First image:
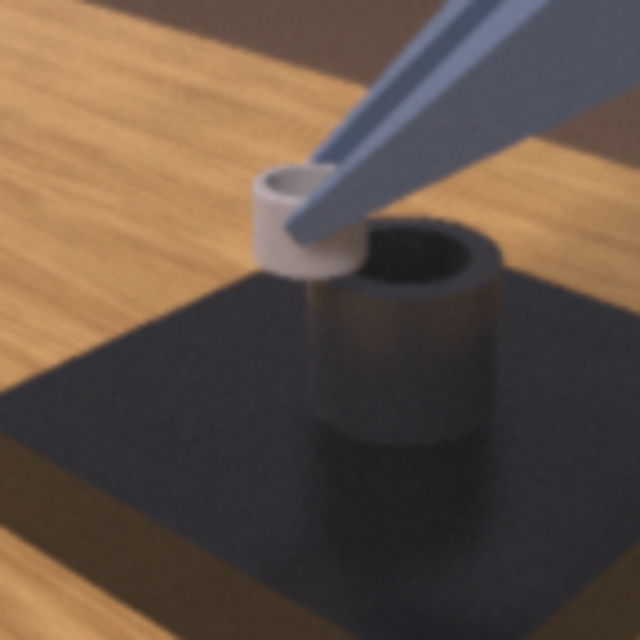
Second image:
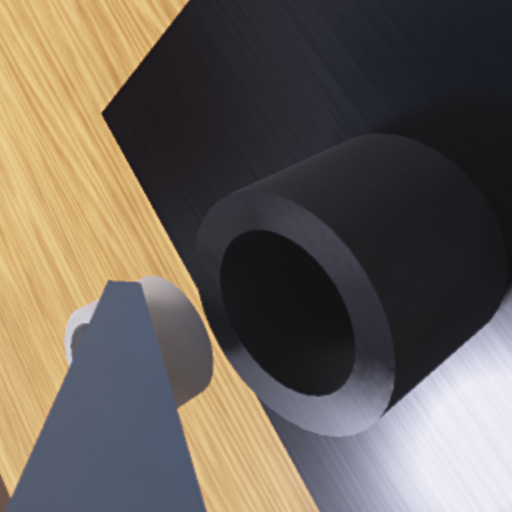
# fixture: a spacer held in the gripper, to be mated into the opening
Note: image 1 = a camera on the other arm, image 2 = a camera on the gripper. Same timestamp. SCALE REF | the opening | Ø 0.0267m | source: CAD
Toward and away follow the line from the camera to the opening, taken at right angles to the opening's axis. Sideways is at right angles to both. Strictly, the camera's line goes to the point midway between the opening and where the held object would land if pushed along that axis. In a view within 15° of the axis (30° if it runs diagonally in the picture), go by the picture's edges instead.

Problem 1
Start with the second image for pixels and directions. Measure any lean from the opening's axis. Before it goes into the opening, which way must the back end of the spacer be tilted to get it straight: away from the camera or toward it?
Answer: The back end must be tilted 3° away from the camera.
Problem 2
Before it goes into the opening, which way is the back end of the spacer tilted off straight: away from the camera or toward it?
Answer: The back end is tilted 3° toward the camera.
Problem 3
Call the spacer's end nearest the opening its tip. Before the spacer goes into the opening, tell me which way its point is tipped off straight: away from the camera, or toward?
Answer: Away
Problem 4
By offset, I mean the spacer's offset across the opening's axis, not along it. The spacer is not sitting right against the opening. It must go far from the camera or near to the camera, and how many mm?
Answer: Near to the camera, by 22.0 mm.
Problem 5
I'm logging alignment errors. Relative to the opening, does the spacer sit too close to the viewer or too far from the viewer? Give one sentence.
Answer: It sits too far from the viewer.
